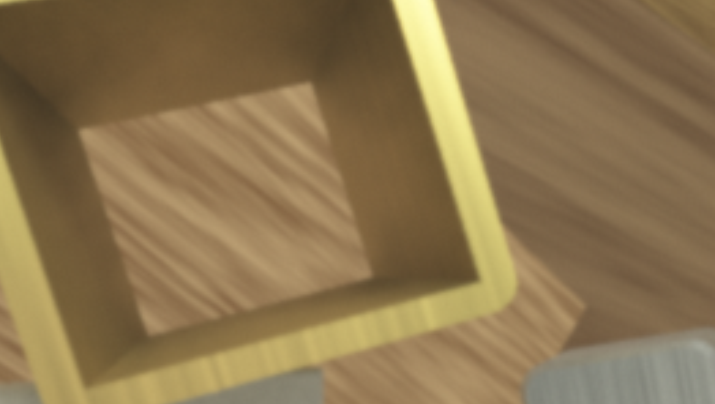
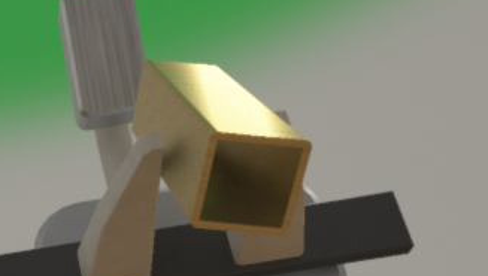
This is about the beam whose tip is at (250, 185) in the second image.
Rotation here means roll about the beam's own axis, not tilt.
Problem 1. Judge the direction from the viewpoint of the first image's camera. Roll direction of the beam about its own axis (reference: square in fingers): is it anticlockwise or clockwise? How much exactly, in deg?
Anticlockwise, 16 deg

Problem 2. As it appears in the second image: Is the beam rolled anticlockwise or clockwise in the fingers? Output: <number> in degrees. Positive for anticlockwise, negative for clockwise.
-16
